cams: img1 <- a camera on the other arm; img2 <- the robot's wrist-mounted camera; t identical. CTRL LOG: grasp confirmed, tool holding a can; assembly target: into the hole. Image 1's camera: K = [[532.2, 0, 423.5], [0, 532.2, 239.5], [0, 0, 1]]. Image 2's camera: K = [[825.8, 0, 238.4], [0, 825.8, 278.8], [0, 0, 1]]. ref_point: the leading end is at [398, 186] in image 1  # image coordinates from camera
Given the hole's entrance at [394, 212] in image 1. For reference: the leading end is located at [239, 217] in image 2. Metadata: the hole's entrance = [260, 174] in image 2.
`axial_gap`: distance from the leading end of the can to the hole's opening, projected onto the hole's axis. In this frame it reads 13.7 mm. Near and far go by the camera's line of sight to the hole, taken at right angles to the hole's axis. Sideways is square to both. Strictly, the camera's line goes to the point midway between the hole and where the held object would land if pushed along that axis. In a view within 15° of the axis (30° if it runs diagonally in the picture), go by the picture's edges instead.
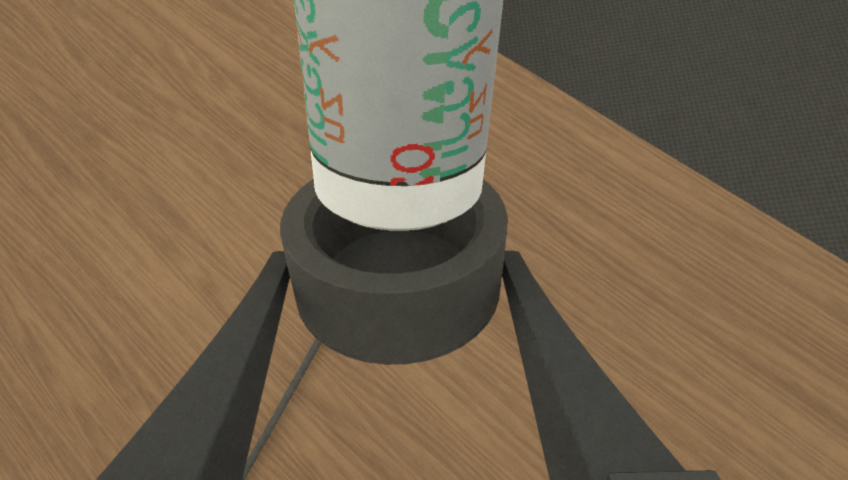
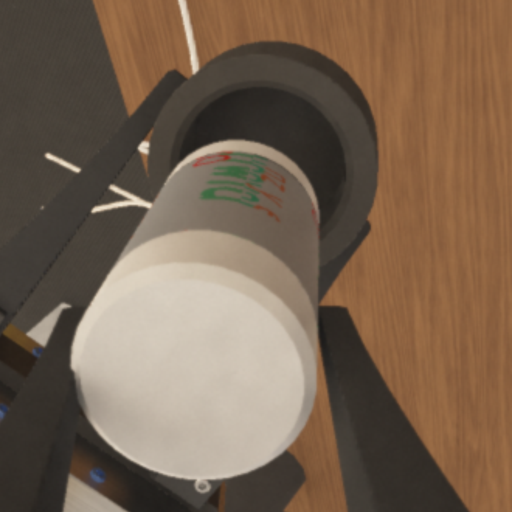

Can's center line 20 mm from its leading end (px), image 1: [399, 109]
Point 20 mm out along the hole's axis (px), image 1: [391, 147]
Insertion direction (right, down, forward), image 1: [0.01, 0.77, 0.63]
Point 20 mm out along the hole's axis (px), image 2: [249, 196]
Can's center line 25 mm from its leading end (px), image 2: [228, 252]
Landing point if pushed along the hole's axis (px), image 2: [246, 200]
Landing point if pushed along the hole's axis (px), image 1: [400, 230]
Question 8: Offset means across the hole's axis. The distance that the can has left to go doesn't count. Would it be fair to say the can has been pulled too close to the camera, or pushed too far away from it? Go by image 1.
pulled
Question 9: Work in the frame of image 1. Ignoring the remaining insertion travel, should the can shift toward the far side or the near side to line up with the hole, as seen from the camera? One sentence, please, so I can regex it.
It should shift toward the far side.
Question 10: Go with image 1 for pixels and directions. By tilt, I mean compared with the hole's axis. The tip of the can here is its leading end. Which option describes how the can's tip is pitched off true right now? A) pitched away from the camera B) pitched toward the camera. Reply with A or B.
B
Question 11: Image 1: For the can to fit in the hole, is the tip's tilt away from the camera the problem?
No
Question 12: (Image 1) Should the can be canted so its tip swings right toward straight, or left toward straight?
Right
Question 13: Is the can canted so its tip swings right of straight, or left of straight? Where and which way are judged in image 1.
Left
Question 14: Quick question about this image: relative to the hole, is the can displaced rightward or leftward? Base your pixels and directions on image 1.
It's displaced rightward.
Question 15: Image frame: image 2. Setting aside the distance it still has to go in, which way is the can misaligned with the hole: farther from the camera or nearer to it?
Farther
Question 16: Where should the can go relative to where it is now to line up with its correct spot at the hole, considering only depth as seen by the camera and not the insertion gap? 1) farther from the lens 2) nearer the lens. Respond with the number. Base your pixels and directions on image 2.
2
